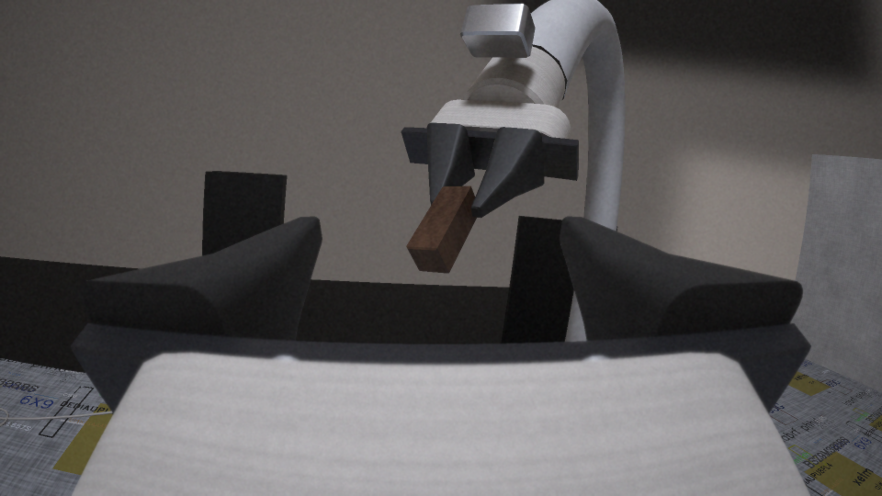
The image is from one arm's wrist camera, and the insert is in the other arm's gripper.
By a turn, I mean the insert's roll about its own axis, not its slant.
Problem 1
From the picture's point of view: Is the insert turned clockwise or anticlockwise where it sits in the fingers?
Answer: anticlockwise
